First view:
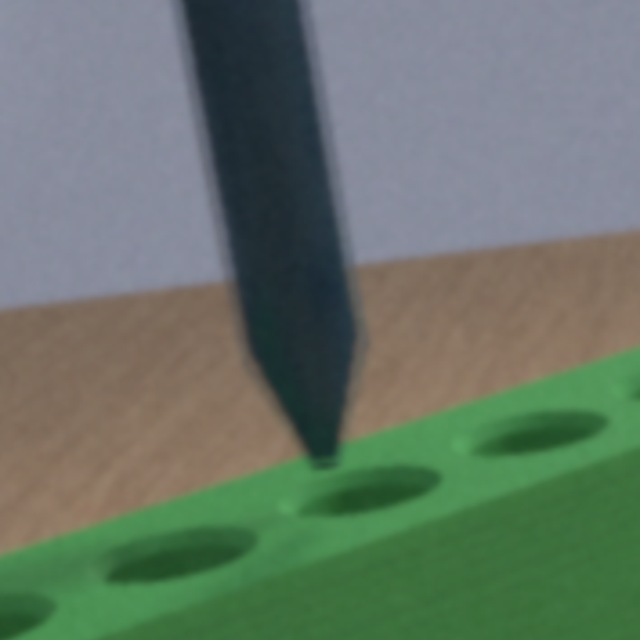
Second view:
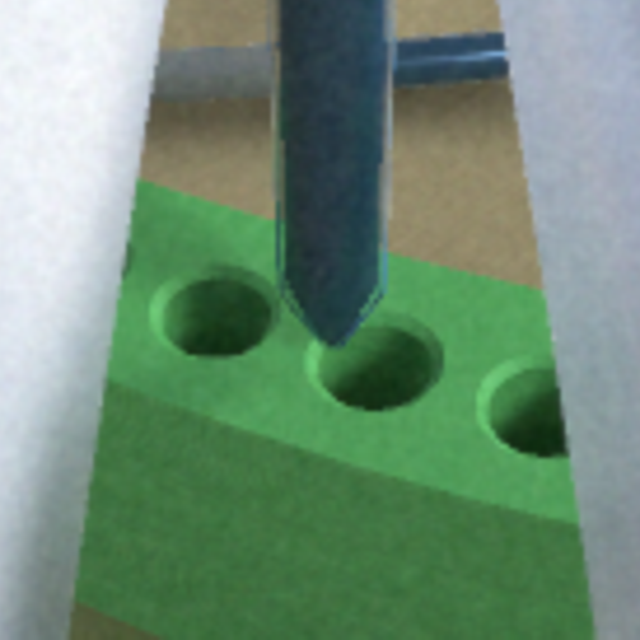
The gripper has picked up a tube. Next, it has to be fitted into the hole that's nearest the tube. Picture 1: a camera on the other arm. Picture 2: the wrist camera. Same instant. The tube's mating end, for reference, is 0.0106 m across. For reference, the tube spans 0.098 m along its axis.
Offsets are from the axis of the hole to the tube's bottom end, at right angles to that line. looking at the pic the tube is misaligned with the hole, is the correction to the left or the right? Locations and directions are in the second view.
to the right
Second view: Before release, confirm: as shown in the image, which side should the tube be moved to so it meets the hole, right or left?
Right
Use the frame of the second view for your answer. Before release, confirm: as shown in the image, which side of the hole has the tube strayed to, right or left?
Left
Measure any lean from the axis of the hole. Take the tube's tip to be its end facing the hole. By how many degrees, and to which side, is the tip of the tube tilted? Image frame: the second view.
2° to the left
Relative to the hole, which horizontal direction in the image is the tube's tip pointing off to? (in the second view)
Left
